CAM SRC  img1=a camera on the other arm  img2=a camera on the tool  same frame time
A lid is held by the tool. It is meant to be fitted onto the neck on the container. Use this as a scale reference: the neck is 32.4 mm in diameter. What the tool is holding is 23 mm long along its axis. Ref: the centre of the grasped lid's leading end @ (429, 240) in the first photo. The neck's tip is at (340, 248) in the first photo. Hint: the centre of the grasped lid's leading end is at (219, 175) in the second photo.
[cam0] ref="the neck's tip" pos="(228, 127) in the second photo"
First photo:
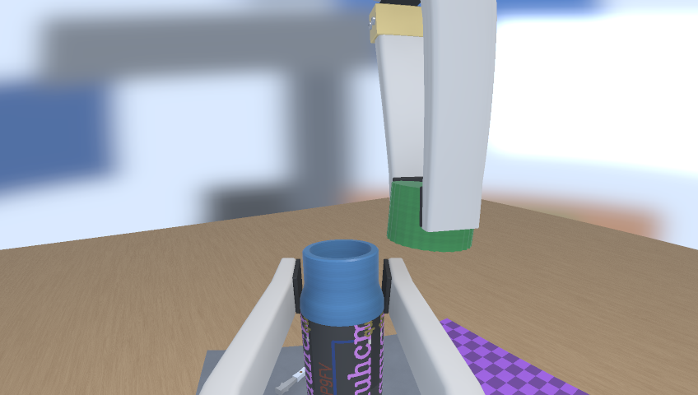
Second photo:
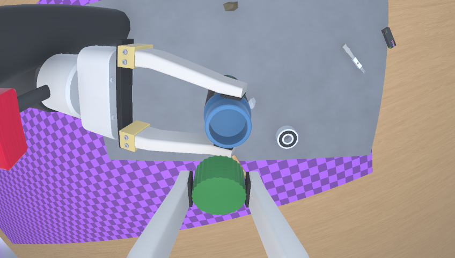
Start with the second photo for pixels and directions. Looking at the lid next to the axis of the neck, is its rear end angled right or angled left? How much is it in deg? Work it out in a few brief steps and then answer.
Leading end at (219, 175)
20 mm back along its center line: (219, 194)
If it were straight, that would be at (219, 192)
The difference has a component of 0.2 px left
At about 1.48 px/mm, that's 0.2 / 1.48 = 0.1 mm
Its rear end leans asin(0.1 / 20) = 0° that way
=> 0 degrees
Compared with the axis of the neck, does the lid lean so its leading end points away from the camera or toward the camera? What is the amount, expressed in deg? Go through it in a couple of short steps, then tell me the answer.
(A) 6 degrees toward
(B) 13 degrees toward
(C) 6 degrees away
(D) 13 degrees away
If it were straight, the lid would be seen about 35° from end-on
It's seen about 41° from end-on
Its rear end leans 41 - 35 = 6° away from the camera, so its leading end points toward the camera
=> A
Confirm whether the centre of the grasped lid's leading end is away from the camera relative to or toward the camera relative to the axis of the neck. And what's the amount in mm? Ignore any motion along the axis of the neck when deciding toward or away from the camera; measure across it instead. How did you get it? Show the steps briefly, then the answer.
The second photo: leading end at (219, 175), neck at (228, 127)
The first photo: leading end at (429, 240), neck at (340, 248)
Let g be the gap along the axis, d the offset away from the second photo's camera, and s the offset to the right in the second photo
s ≈ -7.1 mm
In the second photo it looks 34.9 mm out along the axis: 0.39 g + 0.92 d + 0.05 s = 34.9
In the first photo it looks 2.2 mm out along the axis: 0.96 g + 0.04 d + 0.28 s = 2.2
Solving: g = 2.8 mm, d = 37.1 mm
=> away, 37.1 mm
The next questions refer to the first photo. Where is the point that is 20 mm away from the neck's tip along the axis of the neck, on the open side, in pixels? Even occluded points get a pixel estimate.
(339, 202)
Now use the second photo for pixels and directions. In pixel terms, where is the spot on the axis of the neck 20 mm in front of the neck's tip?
(229, 140)
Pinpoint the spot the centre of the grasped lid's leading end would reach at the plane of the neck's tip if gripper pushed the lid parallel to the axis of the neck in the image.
(219, 173)
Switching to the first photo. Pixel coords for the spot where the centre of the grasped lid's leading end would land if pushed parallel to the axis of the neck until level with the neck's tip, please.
(428, 246)
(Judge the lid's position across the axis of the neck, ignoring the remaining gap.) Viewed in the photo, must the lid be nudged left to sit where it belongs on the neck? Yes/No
Yes
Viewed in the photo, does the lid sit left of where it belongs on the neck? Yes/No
No
